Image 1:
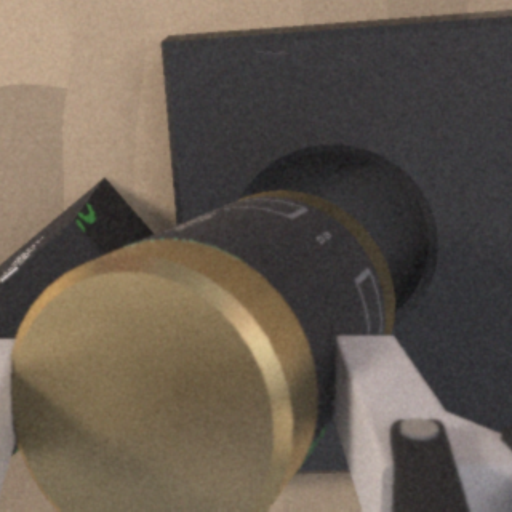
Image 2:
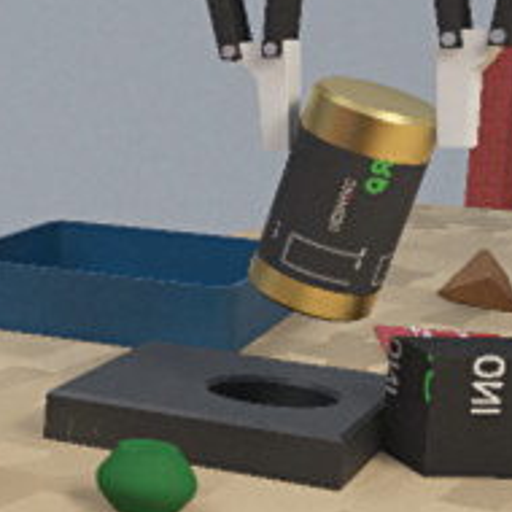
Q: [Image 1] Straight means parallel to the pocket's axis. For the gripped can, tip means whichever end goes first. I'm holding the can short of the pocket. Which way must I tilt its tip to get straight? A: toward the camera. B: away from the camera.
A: A

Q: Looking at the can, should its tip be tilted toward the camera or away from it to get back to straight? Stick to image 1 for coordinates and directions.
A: toward

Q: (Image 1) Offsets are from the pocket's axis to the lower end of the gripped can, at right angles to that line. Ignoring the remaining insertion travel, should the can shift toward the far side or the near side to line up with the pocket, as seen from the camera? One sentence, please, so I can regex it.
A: It should shift toward the far side.

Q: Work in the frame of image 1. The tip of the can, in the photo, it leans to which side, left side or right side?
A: right

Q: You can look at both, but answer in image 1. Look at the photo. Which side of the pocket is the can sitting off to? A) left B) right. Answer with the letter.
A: A
